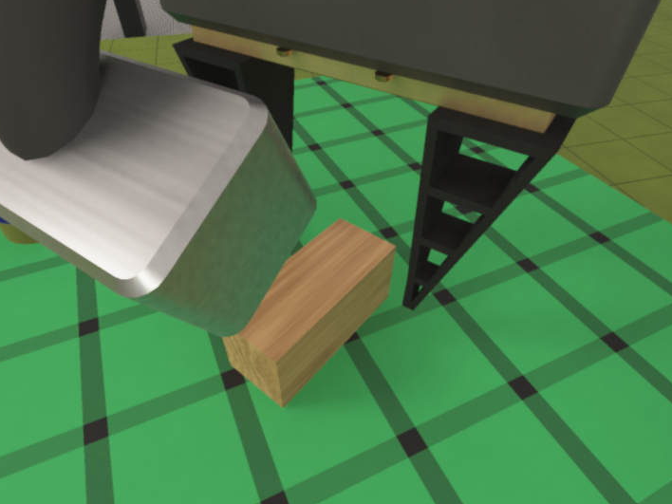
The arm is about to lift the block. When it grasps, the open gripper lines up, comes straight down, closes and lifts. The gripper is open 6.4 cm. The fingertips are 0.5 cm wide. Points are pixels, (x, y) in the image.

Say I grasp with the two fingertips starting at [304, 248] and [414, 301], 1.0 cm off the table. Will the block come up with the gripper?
Yes.
